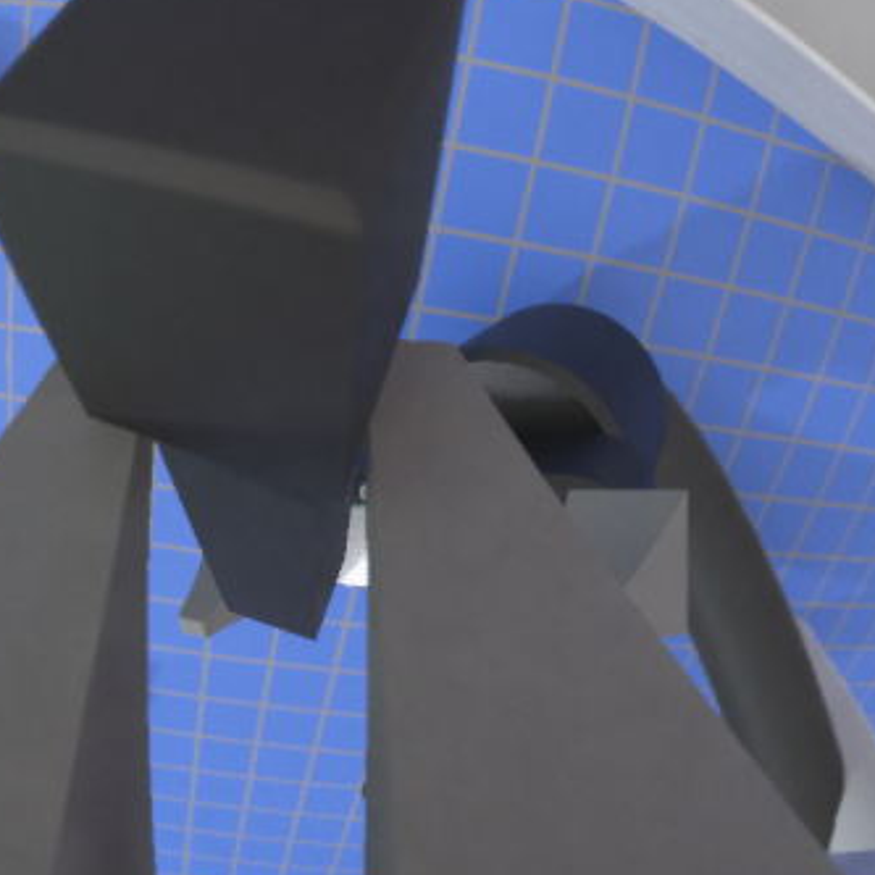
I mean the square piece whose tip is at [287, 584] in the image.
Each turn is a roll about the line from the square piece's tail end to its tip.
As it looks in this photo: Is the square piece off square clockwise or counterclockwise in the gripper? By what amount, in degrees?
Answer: Clockwise, 19 deg
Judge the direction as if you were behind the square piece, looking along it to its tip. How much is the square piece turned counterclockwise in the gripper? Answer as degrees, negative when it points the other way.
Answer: -19
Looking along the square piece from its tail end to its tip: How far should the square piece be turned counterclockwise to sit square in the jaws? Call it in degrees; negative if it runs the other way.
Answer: 19
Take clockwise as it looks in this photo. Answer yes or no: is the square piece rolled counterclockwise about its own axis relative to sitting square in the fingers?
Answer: No
